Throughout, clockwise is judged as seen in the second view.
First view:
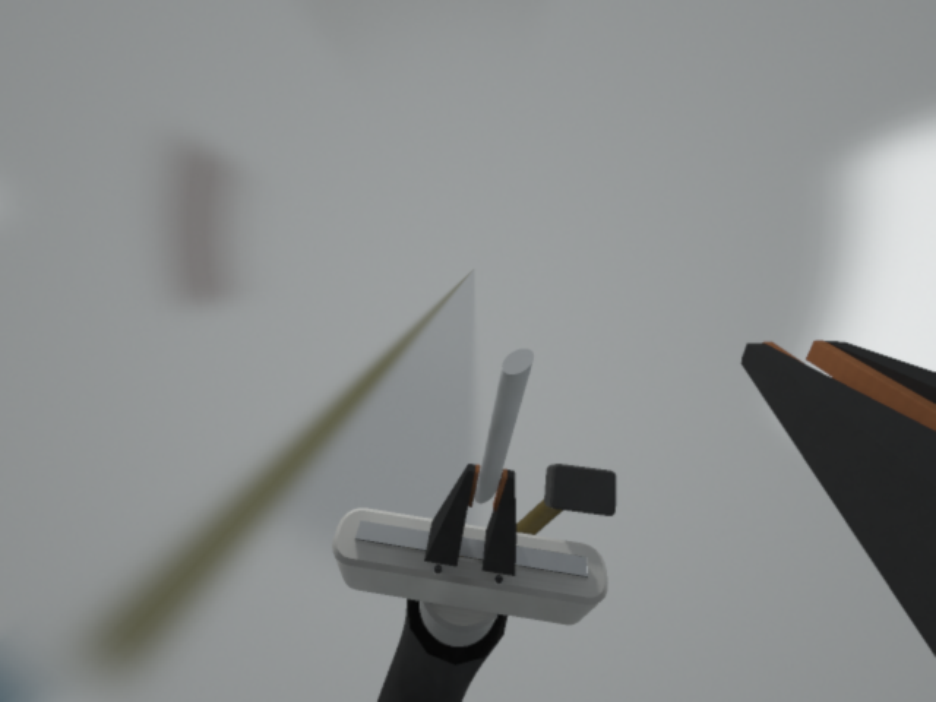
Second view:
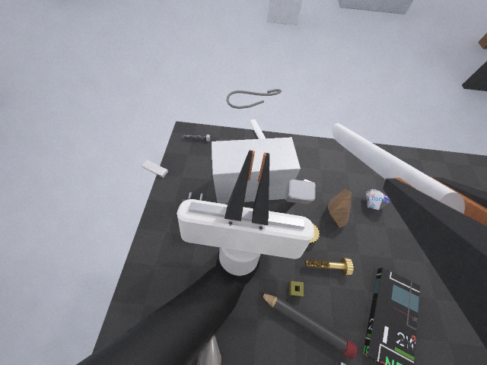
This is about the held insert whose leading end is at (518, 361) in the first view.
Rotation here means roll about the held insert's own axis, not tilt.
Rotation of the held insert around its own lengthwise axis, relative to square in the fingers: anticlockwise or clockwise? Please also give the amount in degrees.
anticlockwise, 32°
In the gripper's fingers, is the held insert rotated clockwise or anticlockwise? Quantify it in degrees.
anticlockwise, 32°
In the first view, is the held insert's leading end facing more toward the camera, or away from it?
toward
